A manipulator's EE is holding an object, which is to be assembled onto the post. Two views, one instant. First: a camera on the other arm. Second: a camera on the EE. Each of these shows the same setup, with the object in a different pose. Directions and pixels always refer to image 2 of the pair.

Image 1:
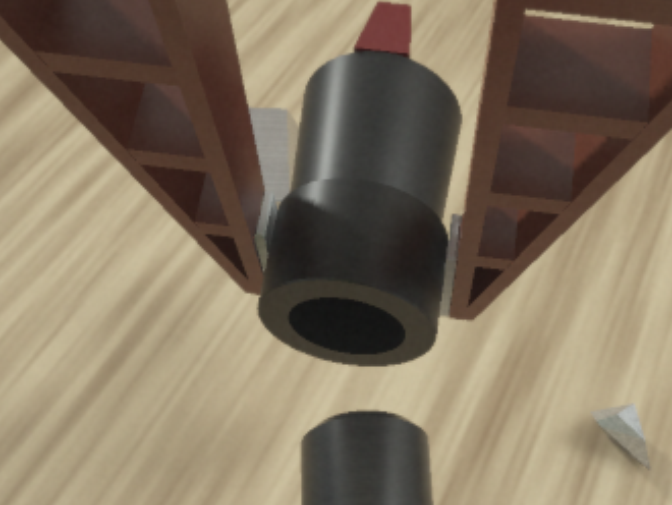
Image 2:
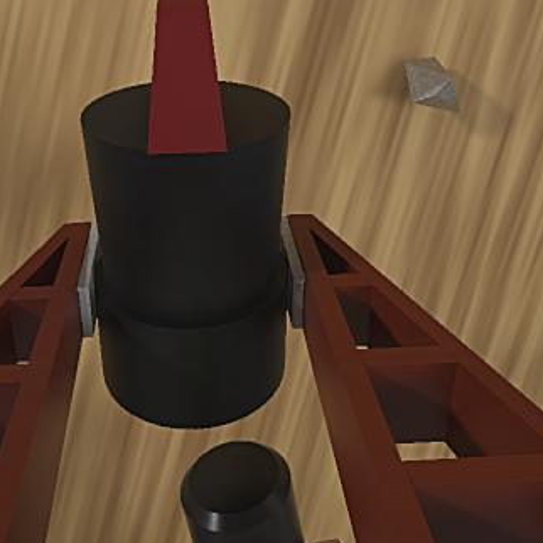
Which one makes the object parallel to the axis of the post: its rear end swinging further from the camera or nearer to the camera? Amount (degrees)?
further, 6 deg
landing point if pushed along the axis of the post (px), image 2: [218, 460]

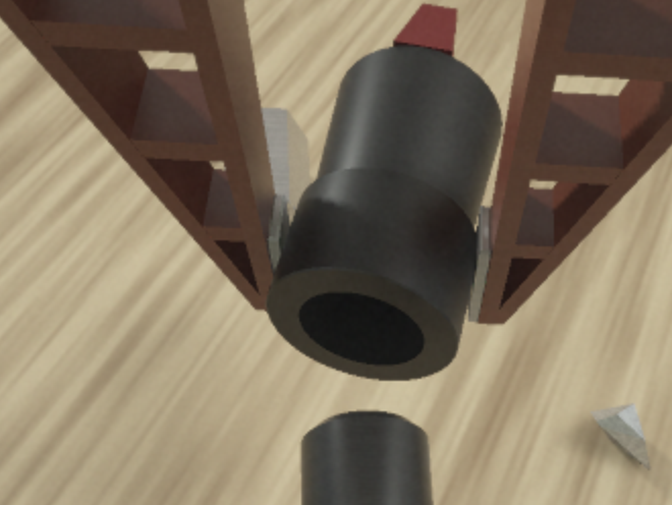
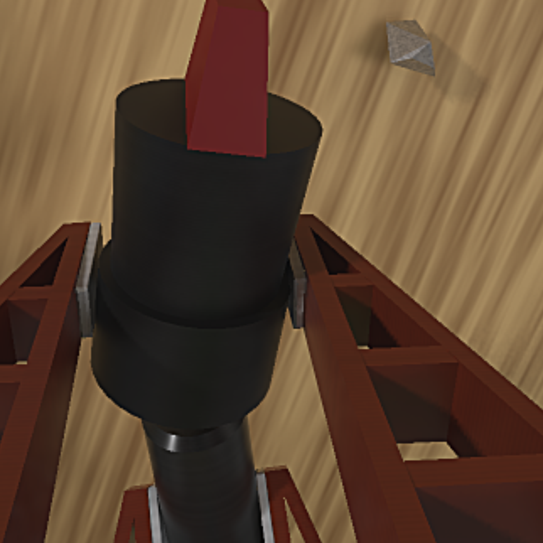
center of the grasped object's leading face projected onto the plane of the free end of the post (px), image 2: [193, 426]

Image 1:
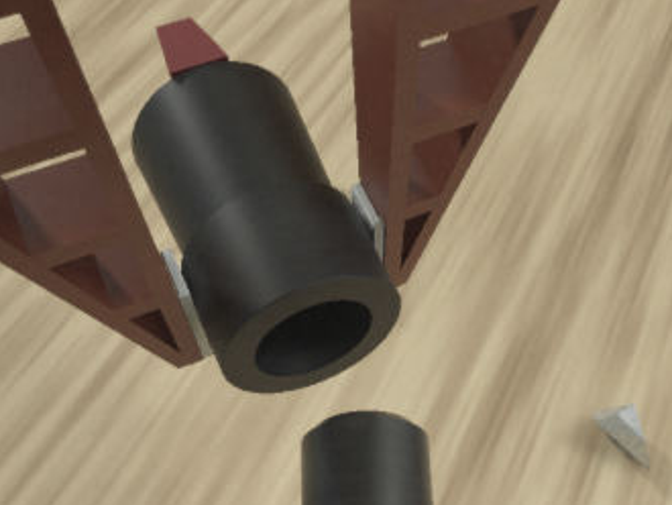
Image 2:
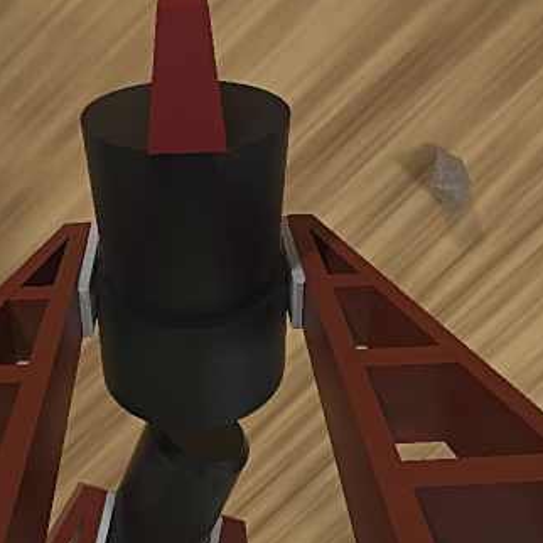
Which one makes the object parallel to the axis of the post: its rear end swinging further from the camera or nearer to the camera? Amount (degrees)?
further, 10 deg
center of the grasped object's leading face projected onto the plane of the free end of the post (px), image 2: [164, 428]

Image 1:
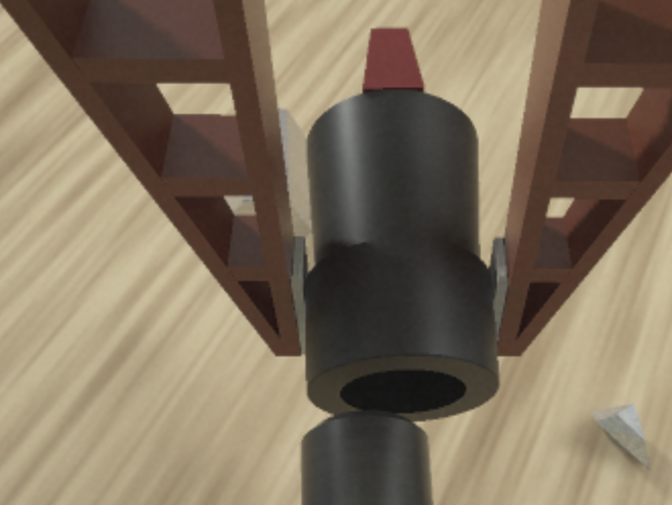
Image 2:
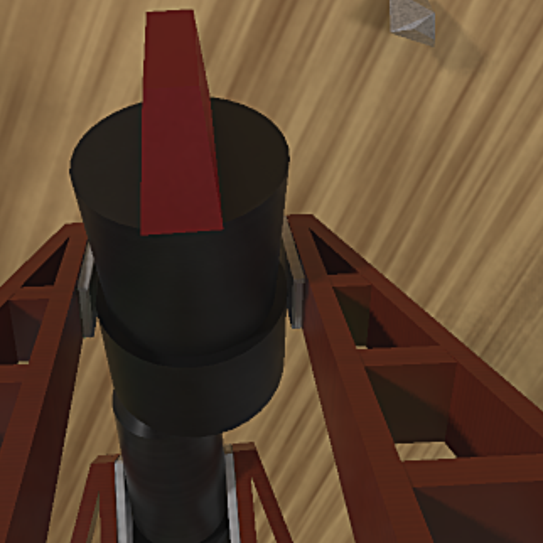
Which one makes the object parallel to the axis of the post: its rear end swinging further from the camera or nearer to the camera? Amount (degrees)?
further, 8 deg
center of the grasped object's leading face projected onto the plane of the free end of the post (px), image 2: [199, 382]

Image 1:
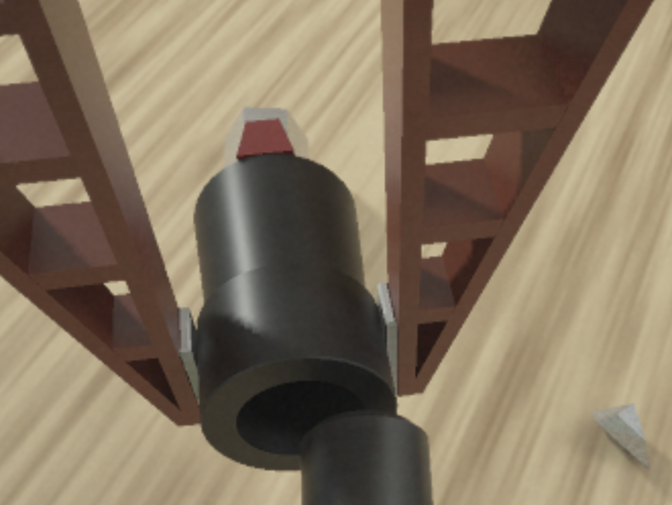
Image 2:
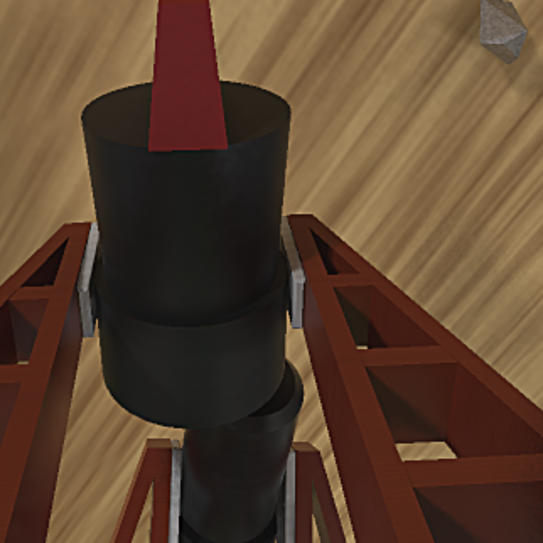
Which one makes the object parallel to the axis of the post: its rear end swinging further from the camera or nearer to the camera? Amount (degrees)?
nearer, 7 deg
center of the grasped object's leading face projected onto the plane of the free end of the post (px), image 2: [192, 372]
